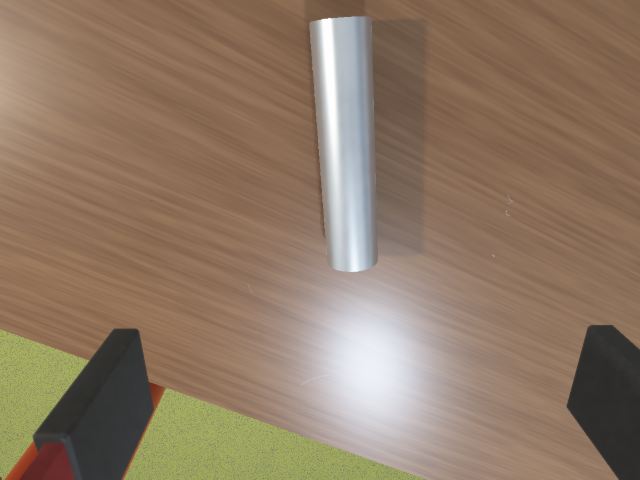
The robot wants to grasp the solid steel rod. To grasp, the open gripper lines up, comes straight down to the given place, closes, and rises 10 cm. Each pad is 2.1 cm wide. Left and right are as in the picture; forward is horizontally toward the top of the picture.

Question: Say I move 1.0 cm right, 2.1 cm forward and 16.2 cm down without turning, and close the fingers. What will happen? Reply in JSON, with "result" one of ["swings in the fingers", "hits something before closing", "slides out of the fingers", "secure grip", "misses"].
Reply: {"result": "secure grip"}

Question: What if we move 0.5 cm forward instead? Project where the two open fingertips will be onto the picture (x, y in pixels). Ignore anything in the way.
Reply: (144, 352) and (580, 349)

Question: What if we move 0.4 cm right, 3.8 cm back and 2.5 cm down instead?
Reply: (206, 416) and (519, 413)

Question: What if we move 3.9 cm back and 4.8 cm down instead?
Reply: (210, 370) and (480, 368)

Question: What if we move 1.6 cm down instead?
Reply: (169, 331) and (543, 329)
